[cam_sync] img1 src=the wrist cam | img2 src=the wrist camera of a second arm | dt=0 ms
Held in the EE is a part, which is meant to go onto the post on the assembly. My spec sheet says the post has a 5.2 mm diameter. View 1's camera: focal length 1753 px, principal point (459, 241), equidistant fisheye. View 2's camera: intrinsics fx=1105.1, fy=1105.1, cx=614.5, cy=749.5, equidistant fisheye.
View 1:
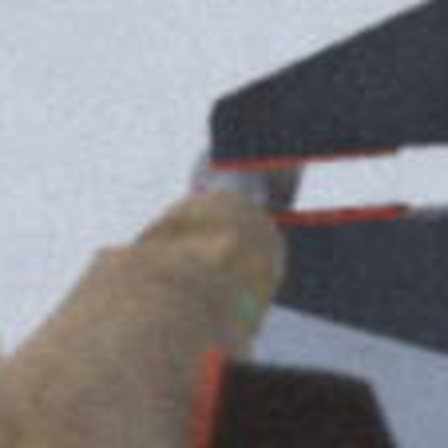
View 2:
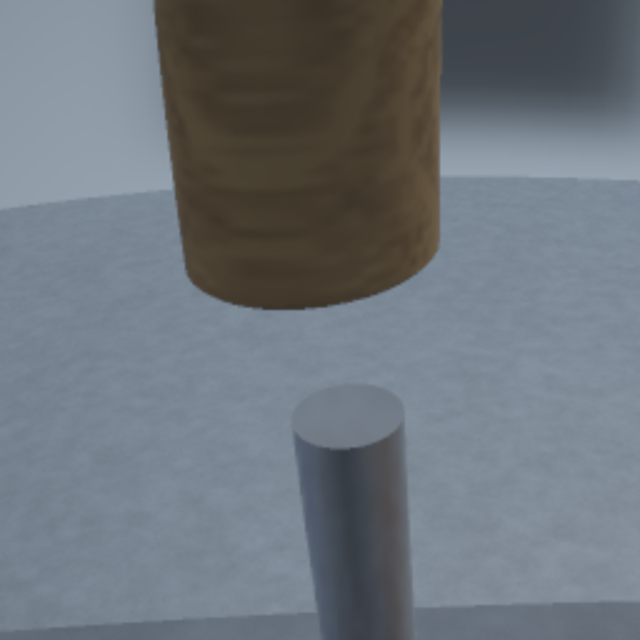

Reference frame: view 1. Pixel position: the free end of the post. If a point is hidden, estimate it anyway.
(211, 233)

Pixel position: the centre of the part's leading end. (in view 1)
(217, 255)

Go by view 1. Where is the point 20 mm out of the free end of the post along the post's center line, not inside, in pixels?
(189, 266)

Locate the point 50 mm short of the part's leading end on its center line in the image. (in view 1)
(118, 402)

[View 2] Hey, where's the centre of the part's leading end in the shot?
(312, 253)

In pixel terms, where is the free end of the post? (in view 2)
(347, 414)

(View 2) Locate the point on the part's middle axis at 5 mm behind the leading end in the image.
(304, 139)

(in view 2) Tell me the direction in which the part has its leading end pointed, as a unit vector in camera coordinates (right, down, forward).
[-0.08, 0.62, 0.78]

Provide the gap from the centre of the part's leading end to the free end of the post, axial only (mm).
9 mm

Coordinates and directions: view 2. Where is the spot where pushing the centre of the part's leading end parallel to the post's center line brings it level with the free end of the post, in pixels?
(326, 427)

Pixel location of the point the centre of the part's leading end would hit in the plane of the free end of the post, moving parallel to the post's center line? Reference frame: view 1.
(225, 241)

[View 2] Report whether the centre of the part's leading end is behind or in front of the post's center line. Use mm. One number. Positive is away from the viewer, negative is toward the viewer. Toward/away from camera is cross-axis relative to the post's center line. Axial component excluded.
-1

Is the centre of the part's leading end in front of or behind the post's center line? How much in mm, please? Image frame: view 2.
In front, 1 mm

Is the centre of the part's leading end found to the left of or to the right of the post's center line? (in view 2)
Left

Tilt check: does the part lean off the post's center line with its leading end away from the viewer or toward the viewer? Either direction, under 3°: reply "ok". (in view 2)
ok
